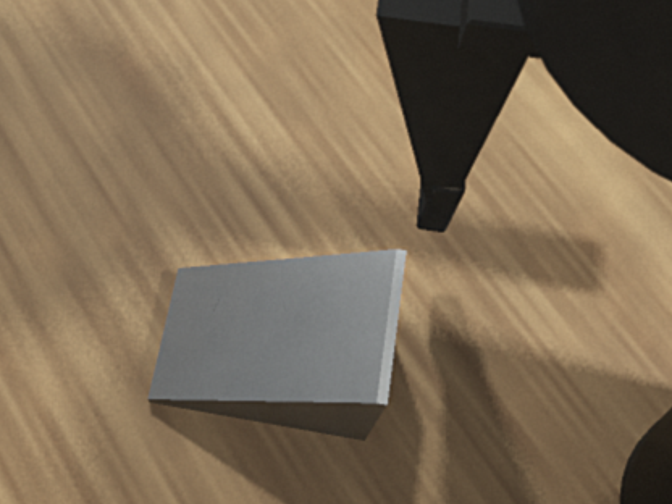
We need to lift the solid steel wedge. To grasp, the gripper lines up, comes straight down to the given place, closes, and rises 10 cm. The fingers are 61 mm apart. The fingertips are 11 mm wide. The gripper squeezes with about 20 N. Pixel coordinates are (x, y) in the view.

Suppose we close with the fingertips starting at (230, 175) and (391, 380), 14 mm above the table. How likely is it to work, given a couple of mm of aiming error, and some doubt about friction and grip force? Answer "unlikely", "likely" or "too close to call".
unlikely
